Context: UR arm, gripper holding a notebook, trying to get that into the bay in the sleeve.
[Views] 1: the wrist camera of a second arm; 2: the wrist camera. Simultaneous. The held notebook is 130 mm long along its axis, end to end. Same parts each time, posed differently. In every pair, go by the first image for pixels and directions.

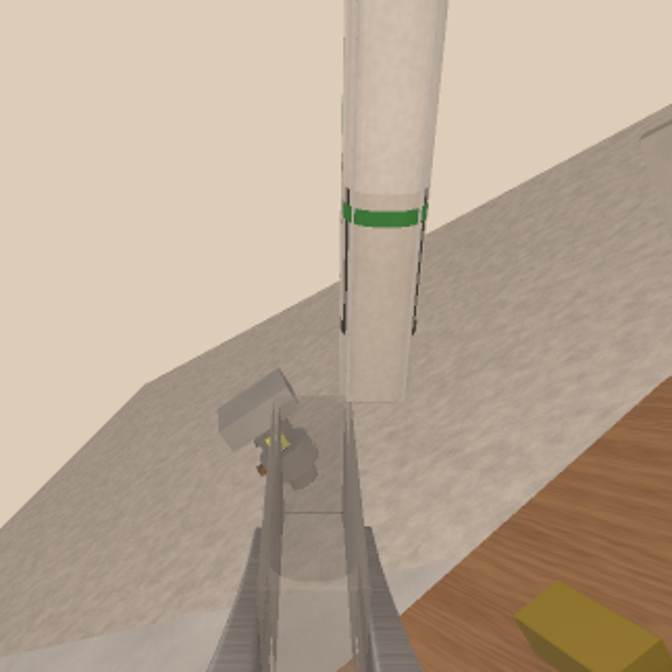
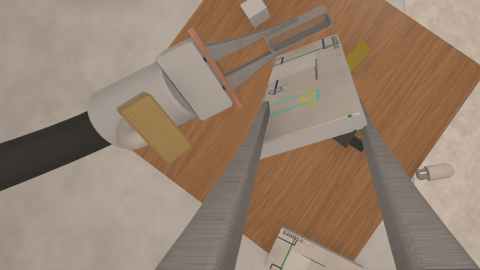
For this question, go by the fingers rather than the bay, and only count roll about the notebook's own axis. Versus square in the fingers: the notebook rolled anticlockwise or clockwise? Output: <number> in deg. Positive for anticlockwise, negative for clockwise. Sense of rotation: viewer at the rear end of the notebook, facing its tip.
20

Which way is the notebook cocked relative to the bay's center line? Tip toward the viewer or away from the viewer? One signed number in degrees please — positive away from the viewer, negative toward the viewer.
8

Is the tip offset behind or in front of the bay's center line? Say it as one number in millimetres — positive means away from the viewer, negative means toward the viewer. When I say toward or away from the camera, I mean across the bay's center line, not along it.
-0.1

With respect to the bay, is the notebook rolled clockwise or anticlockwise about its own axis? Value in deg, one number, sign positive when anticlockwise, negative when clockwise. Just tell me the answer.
-2
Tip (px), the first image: (369, 299)
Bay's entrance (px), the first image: (312, 472)
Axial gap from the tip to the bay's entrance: 32.1 mm

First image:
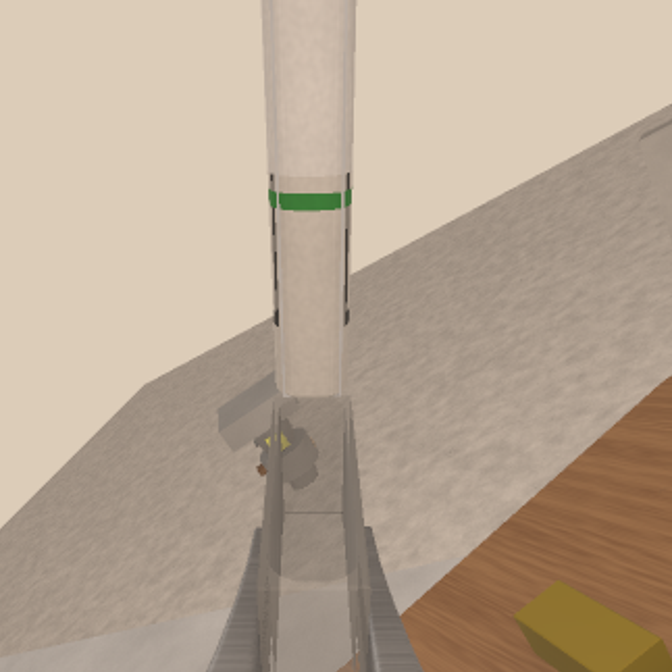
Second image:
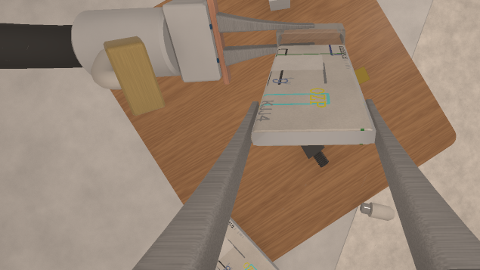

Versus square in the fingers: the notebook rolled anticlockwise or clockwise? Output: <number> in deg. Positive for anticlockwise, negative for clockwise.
0

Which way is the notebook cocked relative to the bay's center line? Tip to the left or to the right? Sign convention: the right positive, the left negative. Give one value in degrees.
0

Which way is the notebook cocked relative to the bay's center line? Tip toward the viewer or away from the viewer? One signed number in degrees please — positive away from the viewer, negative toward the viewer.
0

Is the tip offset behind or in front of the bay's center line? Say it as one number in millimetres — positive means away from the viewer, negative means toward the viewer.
0.0

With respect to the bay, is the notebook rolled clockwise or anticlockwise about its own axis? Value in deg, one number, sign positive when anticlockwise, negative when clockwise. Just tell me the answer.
0
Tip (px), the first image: (311, 320)
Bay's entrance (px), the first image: (312, 472)
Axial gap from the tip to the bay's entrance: 28.7 mm

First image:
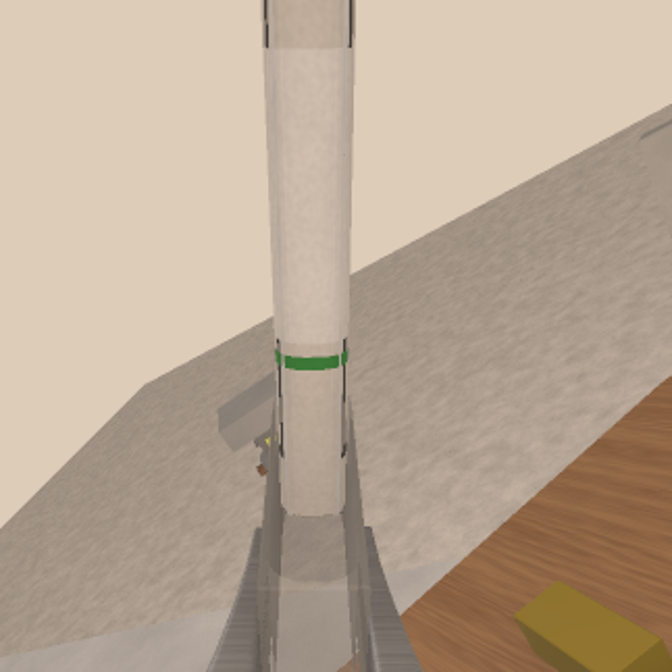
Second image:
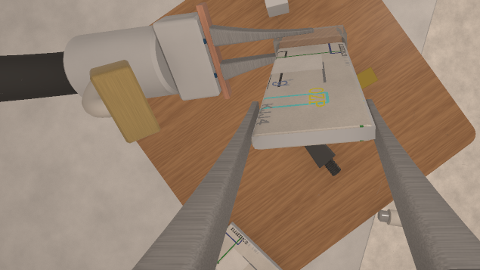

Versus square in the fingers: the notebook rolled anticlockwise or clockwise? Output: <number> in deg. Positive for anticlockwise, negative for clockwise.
5

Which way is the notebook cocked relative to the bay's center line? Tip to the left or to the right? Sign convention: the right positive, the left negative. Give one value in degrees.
0

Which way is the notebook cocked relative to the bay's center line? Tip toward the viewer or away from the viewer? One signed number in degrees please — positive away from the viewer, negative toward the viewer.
0

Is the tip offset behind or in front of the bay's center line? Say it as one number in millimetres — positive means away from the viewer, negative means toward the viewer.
0.2

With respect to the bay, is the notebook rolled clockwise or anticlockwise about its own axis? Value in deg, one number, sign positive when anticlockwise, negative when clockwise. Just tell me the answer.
0
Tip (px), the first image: (312, 424)
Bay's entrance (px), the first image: (312, 472)
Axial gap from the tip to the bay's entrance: 9.8 mm

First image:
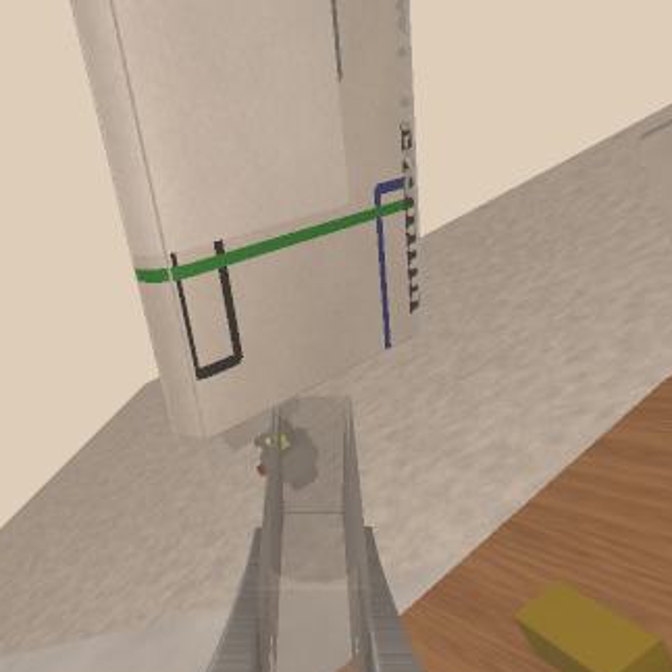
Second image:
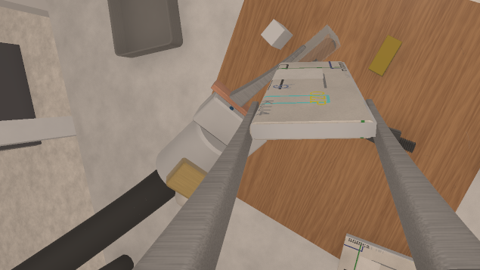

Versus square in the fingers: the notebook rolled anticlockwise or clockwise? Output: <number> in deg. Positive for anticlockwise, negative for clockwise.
0

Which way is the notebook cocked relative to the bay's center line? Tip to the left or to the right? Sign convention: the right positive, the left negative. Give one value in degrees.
7

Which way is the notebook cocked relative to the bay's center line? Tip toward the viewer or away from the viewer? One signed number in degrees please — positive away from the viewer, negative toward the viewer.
-6

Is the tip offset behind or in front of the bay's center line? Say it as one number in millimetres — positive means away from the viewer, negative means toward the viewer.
3.8

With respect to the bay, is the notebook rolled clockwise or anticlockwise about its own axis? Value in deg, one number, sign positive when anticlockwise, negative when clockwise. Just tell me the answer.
-40
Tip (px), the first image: (311, 376)
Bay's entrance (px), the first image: (312, 472)
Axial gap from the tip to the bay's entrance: 17.4 mm
